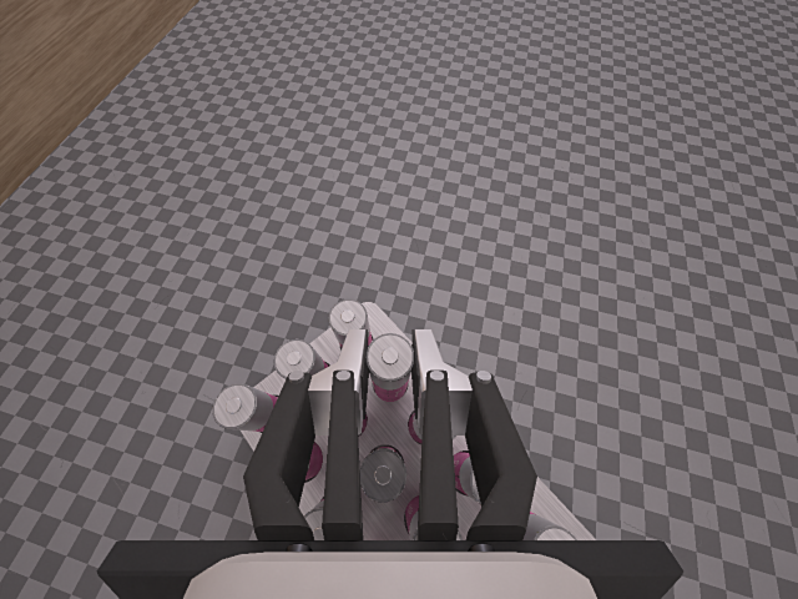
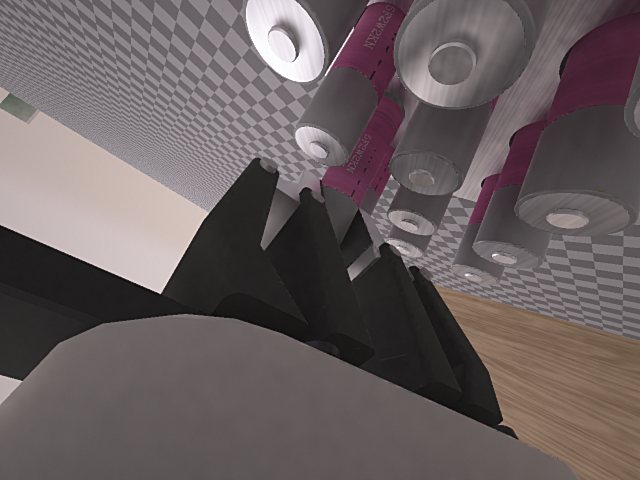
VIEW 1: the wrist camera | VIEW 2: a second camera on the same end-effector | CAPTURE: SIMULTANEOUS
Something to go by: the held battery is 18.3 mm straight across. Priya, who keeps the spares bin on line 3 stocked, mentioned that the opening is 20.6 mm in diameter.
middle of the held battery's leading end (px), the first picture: (390, 385)
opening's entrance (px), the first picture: (390, 382)
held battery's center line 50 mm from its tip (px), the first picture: (390, 365)
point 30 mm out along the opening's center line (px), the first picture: (390, 371)
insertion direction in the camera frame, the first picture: [0.00, 0.41, 0.91]
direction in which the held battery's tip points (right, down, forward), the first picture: [0.00, 0.41, 0.91]
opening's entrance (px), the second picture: (381, 111)
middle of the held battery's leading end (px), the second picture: (382, 113)
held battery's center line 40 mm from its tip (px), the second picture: (341, 190)
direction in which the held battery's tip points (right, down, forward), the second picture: [0.46, -0.87, 0.20]
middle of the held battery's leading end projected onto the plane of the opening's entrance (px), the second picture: (384, 109)
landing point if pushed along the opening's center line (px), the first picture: (390, 385)
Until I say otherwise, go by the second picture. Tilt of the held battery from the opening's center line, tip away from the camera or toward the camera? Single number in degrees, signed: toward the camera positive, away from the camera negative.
0.0
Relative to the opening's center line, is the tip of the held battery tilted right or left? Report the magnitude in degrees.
0.0°
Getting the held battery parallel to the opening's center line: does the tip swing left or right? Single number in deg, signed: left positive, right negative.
0.0
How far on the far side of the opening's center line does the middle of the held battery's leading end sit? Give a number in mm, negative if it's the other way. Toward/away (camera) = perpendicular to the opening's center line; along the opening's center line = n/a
-1.6
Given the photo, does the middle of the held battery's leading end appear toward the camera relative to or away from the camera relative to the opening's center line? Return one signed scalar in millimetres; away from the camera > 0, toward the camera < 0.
-1.6
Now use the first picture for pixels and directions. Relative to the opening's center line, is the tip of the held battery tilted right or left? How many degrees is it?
0.0°
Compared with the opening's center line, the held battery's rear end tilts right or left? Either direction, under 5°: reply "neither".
neither
